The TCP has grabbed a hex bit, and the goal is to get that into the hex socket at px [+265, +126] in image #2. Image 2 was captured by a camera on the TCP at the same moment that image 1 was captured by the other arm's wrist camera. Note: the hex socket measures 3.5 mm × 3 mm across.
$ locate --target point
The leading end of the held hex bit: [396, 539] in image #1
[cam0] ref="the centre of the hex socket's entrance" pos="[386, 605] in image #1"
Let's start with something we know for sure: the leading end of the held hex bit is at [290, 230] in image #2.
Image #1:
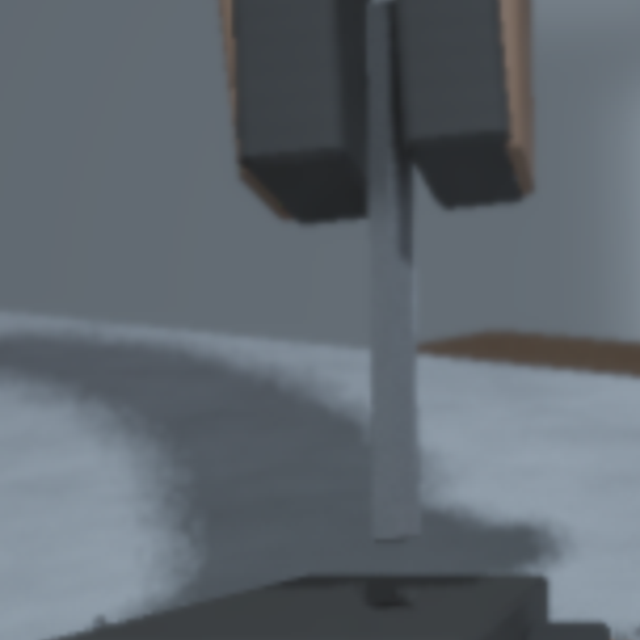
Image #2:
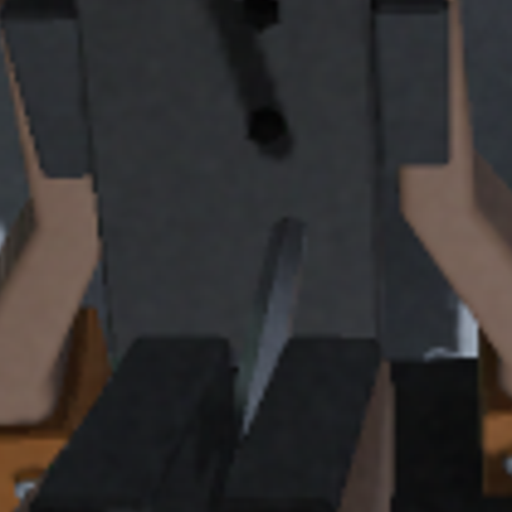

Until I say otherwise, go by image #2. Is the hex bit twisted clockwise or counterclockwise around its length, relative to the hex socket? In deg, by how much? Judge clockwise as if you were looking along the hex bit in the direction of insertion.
Can't tell exactly from this view: probably between 5° clockwise and 28° counterclockwise. I'd look again from closer, or from another side.

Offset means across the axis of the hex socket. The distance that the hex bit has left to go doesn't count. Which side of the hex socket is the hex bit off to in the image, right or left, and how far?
Right, 4 mm

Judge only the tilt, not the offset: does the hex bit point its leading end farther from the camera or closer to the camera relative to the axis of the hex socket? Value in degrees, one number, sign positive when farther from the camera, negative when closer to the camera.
-4

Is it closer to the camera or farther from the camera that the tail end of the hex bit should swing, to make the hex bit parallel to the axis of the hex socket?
Closer

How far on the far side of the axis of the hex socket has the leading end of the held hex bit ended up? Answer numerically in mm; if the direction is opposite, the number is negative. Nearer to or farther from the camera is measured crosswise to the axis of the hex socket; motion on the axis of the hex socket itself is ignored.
+7

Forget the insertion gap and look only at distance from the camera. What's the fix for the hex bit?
Move it toward the camera.
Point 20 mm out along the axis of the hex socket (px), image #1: [394, 322]
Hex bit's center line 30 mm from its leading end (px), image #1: [390, 85]
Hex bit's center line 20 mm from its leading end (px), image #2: [259, 379]
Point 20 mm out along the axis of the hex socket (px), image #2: [238, 239]
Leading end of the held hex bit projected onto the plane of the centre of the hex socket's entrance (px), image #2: [295, 204]
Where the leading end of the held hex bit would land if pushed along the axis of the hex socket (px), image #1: [394, 615]

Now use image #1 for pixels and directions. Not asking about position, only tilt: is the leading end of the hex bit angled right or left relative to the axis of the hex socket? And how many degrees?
Right, 2°
